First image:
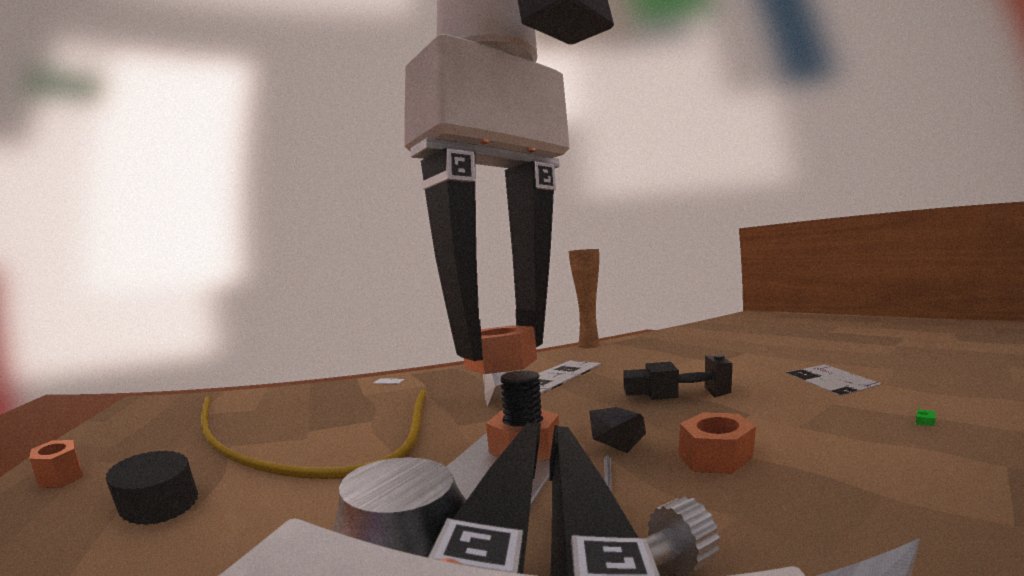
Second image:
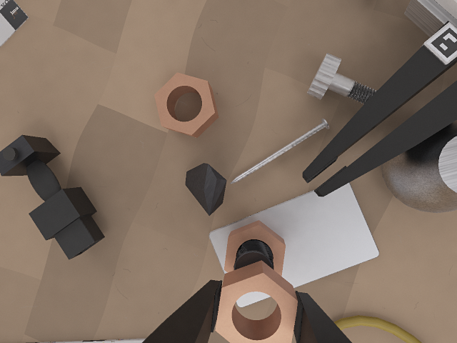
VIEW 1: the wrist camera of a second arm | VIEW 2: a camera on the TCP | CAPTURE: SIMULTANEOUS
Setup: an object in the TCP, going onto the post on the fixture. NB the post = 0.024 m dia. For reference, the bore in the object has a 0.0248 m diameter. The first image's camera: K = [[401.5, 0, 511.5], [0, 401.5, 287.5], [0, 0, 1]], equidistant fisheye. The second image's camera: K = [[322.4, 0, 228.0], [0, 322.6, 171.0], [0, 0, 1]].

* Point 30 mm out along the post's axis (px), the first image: (516, 324)
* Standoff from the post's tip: 5 mm
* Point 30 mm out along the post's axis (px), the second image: (252, 290)
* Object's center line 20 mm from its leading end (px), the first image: (497, 332)
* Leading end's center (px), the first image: (501, 364)
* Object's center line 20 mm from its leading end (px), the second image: (256, 315)
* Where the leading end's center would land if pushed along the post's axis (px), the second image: (255, 294)
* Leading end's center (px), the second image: (255, 298)
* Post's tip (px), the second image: (253, 271)

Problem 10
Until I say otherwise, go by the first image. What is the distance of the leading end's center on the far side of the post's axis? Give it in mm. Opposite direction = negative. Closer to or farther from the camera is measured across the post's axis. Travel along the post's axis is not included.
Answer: 9

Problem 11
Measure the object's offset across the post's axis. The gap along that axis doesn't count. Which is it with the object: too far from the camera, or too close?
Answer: Too far from the camera, 9 mm.

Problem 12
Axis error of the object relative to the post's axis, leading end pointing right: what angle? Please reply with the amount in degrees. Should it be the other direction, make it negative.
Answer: 3

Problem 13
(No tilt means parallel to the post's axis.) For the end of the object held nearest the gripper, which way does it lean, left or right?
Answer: left
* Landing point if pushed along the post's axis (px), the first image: (502, 372)
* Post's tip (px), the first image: (519, 375)

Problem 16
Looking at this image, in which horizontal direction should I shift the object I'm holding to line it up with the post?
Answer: To the right.

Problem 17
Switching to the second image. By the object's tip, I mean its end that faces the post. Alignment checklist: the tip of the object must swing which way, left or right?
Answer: right

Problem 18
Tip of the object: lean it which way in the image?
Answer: Right
